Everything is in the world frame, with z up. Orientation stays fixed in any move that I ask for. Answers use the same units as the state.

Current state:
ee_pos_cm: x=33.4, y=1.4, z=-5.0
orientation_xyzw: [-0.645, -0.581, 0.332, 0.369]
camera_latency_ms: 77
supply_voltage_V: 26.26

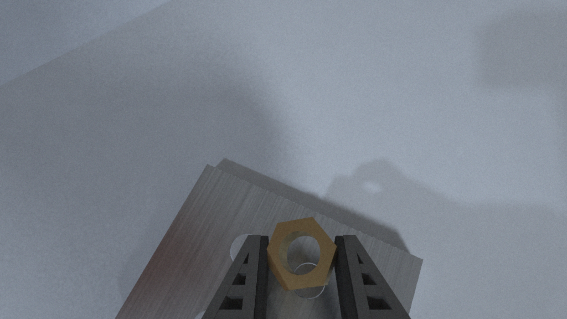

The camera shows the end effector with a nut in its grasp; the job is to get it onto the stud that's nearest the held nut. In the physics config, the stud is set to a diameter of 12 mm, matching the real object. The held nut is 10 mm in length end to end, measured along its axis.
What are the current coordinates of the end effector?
x=33.4, y=1.4, z=-5.0
